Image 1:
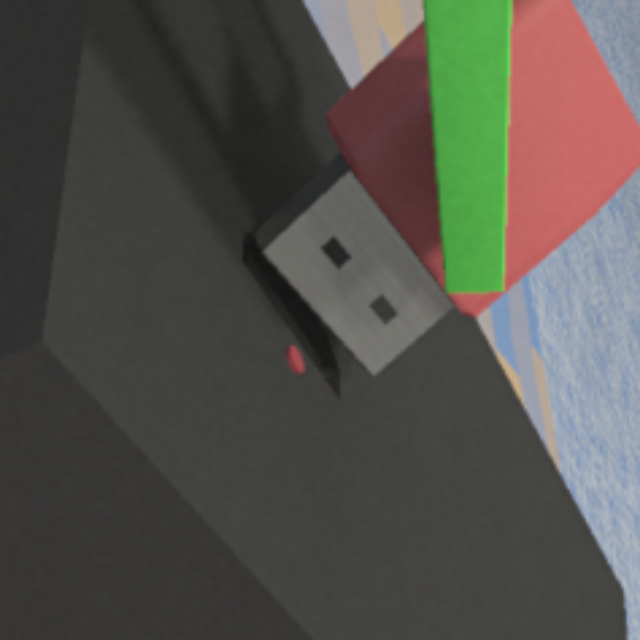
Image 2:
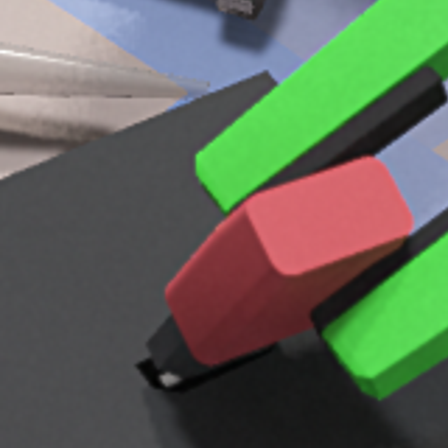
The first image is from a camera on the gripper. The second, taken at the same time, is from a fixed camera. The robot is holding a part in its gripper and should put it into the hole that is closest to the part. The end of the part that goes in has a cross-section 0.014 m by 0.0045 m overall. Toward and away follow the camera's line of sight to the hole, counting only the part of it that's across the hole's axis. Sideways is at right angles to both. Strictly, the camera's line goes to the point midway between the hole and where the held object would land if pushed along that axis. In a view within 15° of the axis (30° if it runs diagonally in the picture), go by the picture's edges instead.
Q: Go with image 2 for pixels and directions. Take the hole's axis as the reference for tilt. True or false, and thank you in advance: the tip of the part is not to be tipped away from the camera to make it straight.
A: True

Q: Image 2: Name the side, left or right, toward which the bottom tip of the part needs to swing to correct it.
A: right

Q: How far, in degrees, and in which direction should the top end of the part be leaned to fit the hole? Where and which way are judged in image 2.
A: 18.6° to the left

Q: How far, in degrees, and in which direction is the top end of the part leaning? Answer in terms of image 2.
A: 18.6° to the right
